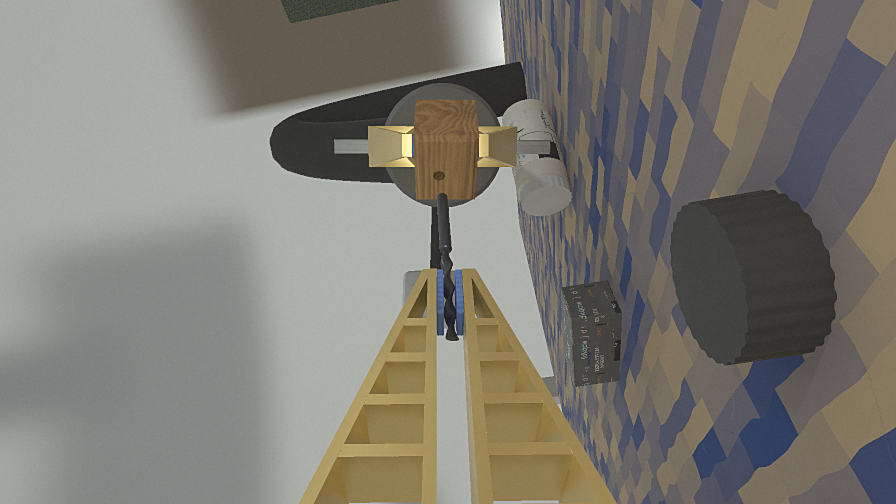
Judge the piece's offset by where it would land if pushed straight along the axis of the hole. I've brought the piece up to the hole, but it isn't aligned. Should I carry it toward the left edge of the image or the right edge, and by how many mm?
The left edge, 1.1 mm
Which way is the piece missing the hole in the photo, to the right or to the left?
It's missing it to the right.
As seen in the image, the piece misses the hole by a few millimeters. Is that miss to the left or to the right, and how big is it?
To the right, 1.1 mm
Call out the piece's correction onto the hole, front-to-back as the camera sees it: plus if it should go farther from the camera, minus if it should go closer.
+4.4 mm
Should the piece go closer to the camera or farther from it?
Farther
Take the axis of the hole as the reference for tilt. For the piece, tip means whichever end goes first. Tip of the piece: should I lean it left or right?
Right.
